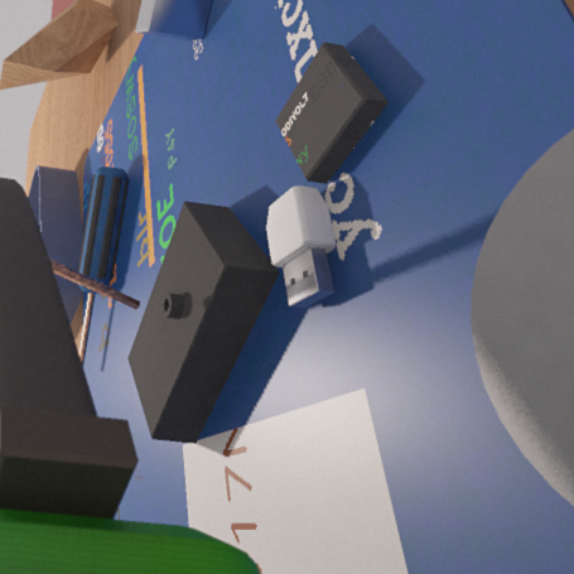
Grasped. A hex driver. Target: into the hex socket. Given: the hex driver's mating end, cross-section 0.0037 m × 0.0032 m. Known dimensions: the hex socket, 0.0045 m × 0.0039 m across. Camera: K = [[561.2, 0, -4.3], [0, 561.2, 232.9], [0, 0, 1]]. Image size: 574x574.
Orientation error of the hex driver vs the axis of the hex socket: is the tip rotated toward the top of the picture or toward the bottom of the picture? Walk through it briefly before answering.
Tip at (137, 305)
30 mm back along its center line: (61, 270)
If it were straight, that would be at (51, 294)
The difference has a component of 25.7 px toward the top of the picture
At about 2.98 px/mm, that's 25.7 / 2.98 = 8.6 mm
Its rear end leans asin(8.6 / 30) = 17° that way, so its tip points toward the bottom of the picture
Answer: Down
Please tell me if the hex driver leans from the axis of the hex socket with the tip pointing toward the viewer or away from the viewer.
Away
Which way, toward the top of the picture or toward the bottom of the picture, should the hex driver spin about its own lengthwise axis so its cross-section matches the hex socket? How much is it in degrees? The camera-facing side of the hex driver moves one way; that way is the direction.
Unclear from this view: somewhere between 25° up and 30° down. I'd look again from closer, or from another side.
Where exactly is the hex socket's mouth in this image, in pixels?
(166, 305)
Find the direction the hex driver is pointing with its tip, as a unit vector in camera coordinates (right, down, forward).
[0.89, 0.42, 0.17]
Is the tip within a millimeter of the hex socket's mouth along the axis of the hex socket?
No
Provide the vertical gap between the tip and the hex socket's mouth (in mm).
9.6 mm
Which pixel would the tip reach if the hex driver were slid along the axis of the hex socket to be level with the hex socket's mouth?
(164, 308)
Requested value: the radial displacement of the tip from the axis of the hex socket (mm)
1.6 mm
